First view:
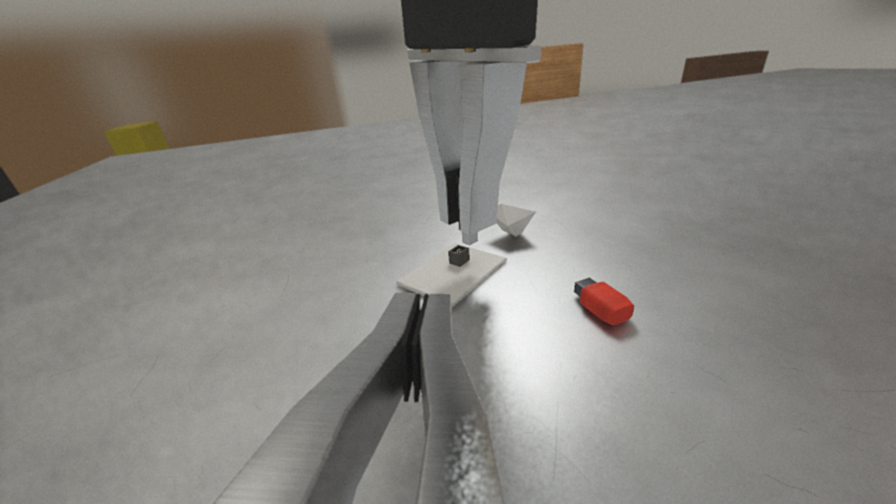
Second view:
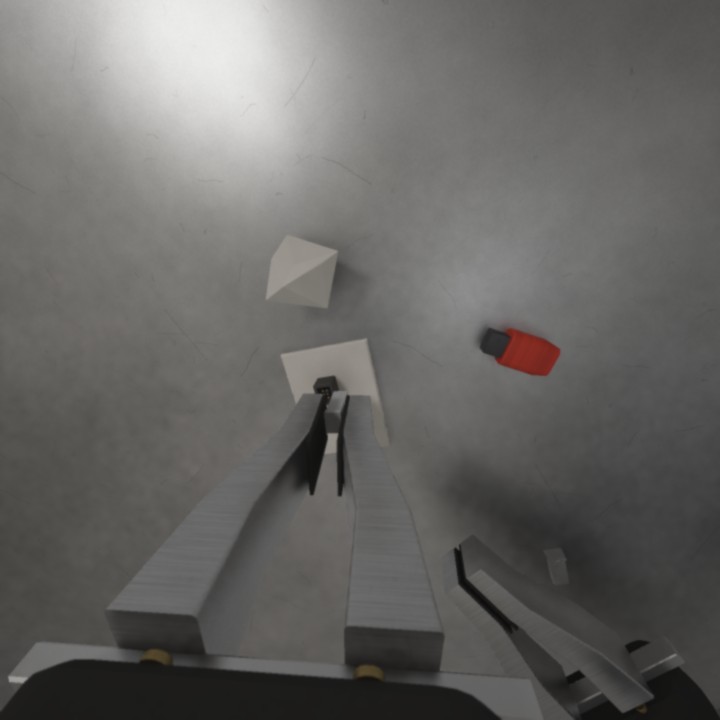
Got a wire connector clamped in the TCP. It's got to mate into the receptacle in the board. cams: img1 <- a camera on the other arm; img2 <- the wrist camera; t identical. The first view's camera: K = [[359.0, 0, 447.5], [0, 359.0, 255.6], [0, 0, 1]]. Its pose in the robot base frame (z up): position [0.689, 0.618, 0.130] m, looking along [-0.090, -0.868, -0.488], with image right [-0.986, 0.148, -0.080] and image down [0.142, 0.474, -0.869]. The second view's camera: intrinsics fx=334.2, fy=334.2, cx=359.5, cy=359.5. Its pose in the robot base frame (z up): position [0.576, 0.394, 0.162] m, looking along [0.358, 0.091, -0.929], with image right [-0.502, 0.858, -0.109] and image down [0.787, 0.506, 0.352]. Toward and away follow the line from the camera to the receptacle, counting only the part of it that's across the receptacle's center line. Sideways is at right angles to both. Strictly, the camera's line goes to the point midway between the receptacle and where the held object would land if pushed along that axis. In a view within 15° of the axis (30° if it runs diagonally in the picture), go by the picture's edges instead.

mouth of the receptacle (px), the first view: [458, 249]
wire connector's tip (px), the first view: [470, 242]
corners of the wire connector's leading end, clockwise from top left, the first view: [462, 243], [471, 238], [478, 241], [469, 246]
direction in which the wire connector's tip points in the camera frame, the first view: [0.08, 0.87, 0.49]
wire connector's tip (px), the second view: [341, 398]
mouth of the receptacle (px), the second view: [325, 395]
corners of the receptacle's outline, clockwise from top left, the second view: [316, 388], [329, 386], [333, 401], [320, 403]
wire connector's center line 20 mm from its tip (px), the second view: [334, 420]
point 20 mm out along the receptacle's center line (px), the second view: [315, 415]
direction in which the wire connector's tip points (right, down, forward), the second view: [0.11, -0.35, 0.93]
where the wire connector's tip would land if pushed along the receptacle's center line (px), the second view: [344, 391]
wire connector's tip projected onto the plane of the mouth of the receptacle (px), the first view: [470, 252]
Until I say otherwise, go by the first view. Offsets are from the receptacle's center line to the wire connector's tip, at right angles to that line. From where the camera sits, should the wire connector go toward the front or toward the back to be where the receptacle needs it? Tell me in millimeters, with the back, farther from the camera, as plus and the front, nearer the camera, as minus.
+6.0 mm
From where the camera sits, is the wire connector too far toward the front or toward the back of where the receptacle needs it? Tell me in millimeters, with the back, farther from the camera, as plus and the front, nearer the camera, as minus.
-6.0 mm
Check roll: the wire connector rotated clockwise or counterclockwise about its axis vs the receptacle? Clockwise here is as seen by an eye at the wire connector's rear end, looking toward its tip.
clockwise
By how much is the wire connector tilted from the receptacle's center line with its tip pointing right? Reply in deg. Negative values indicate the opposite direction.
0
